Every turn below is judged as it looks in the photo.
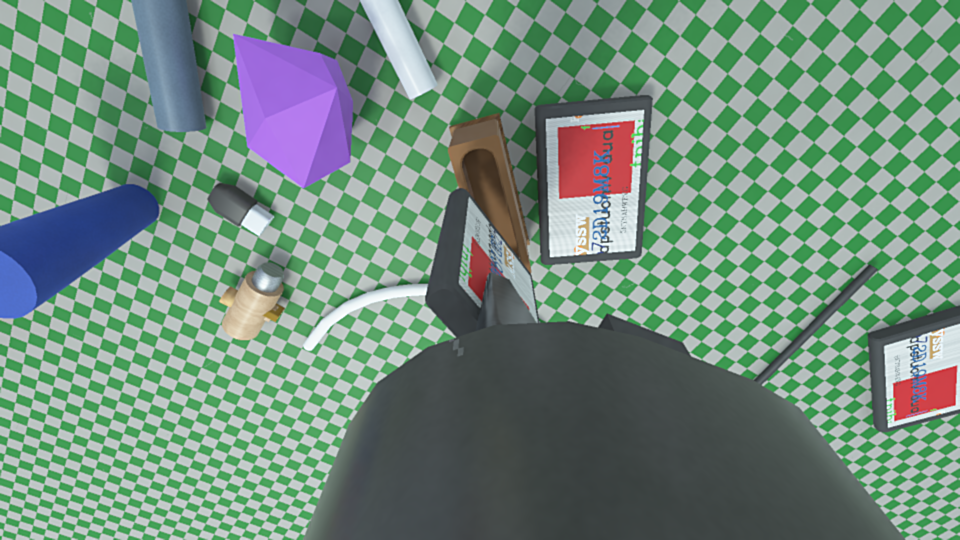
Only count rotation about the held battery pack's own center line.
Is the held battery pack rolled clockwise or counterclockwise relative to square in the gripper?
clockwise
